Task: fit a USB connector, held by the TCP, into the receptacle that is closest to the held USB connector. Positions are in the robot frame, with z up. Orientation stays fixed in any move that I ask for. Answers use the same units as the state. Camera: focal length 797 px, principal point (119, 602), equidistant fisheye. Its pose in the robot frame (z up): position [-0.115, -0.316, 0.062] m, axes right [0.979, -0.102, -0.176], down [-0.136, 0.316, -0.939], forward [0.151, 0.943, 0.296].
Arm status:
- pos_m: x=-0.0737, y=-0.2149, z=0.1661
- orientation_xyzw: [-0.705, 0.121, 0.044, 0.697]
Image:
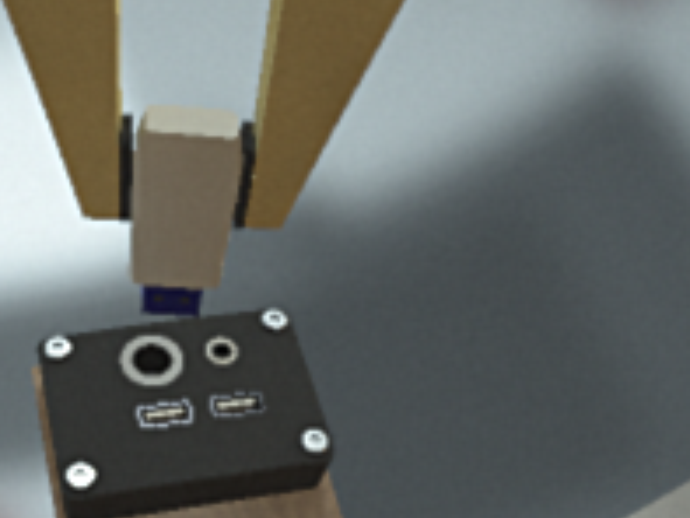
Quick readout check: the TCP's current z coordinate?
0.1661 m

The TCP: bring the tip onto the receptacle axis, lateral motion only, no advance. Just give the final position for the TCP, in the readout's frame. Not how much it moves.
x=-0.0724, y=-0.2150, z=0.1664
